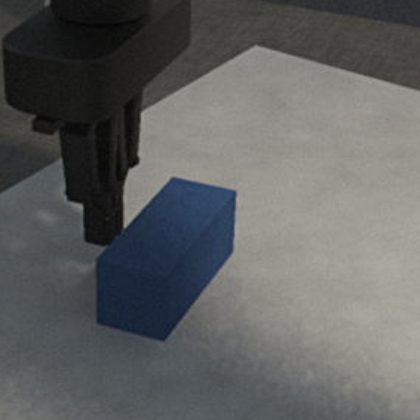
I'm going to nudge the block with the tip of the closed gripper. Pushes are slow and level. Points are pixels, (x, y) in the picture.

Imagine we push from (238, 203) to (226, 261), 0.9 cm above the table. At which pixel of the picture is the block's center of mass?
(168, 255)

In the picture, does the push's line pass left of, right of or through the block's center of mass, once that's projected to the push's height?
Right of it

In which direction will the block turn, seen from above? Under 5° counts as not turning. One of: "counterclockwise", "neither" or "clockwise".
clockwise
